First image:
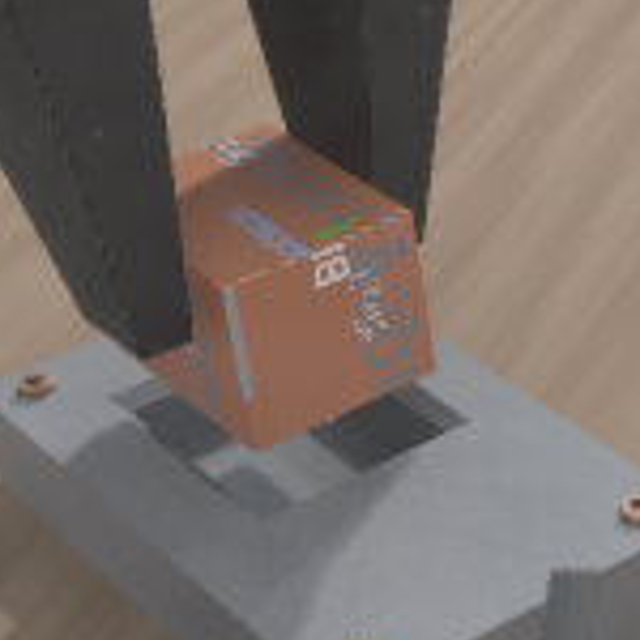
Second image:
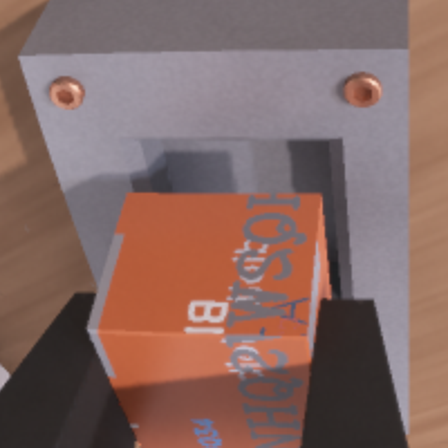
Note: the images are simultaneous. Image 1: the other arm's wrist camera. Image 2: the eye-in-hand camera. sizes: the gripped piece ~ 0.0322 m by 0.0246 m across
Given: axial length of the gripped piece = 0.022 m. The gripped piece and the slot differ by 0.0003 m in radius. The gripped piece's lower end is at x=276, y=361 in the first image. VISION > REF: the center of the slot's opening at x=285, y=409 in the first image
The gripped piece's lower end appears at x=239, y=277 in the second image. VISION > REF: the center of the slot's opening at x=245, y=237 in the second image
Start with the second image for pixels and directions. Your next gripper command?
It's lined up and straight, so slide it straight in.
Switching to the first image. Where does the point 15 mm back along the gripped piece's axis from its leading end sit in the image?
x=255, y=252
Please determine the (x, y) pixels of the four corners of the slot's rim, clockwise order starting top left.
x=126, y=398, x=304, y=321, x=447, y=421, x=263, y=508
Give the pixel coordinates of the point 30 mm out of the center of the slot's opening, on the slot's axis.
x=242, y=192
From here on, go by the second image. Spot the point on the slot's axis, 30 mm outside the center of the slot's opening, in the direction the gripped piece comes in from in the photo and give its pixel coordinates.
x=216, y=420
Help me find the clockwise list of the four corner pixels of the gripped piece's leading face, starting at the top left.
x=127, y=191, x=321, y=192, x=336, y=348, x=175, y=344
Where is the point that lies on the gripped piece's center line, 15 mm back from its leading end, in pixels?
x=225, y=368
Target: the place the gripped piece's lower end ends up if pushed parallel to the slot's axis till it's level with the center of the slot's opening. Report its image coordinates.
x=246, y=238
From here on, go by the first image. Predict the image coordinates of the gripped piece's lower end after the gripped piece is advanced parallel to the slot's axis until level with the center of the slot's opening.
x=286, y=410
